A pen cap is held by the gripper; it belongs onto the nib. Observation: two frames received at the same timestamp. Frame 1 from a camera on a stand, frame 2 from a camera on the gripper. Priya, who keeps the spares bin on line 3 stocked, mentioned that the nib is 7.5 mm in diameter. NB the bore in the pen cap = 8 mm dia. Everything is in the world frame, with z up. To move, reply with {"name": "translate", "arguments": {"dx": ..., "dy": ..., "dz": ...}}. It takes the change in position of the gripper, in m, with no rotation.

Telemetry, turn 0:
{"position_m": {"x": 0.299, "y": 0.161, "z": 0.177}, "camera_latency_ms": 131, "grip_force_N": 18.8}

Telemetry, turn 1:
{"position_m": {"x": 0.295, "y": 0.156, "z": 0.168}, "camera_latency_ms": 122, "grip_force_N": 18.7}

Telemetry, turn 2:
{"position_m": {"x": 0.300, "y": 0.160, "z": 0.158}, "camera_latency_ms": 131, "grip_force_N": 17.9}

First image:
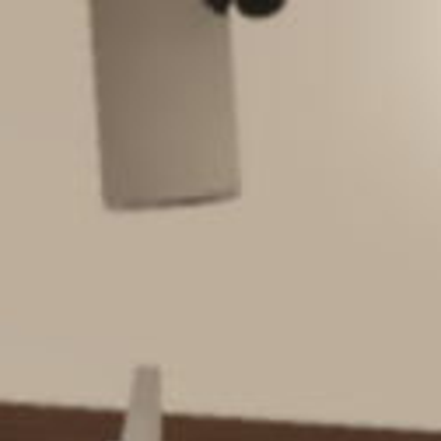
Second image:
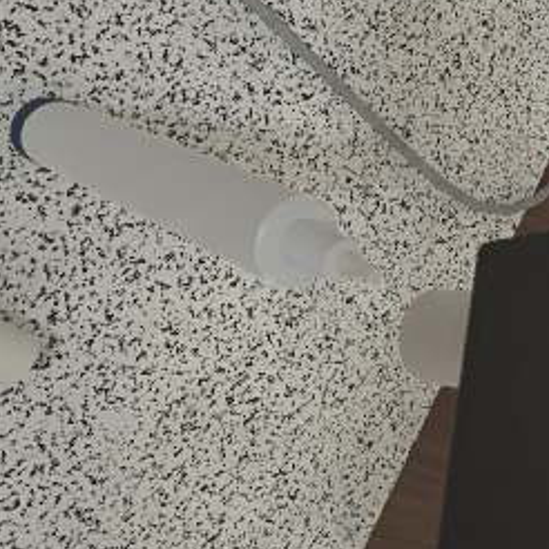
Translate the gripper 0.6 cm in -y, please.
{"name": "translate", "arguments": {"dx": 0.000, "dy": -0.006, "dz": 0.000}}
